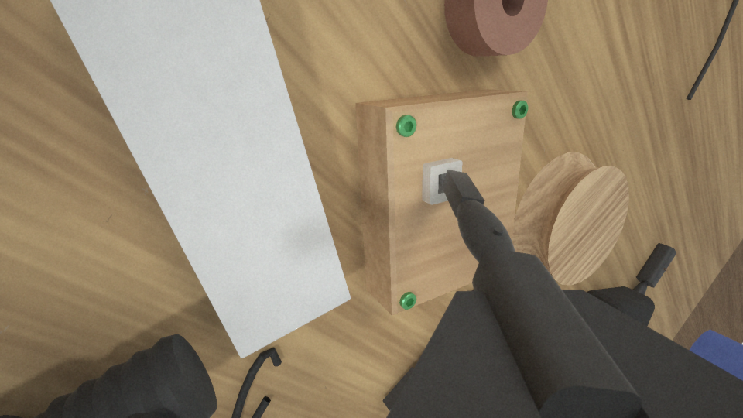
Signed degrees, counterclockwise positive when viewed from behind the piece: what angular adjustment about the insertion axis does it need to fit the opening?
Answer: +12.1

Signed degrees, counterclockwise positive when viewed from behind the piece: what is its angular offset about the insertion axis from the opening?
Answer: -12.1

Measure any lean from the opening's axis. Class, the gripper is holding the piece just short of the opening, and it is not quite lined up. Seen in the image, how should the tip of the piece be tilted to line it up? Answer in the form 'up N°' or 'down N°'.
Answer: down 16.9°

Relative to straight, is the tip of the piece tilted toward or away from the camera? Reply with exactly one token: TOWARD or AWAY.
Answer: AWAY

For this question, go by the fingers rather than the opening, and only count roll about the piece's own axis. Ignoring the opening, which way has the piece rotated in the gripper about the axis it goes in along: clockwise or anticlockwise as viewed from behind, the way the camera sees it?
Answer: clockwise

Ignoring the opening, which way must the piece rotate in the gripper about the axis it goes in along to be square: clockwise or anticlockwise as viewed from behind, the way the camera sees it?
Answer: anticlockwise

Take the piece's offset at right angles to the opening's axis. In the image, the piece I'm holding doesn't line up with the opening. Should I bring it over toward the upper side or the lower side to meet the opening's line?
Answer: lower

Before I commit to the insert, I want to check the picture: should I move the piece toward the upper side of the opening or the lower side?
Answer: Move it toward the lower side in the picture.

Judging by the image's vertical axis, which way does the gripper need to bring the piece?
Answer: Down

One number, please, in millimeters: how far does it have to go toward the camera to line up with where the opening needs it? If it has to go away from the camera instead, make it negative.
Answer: +0.8 mm
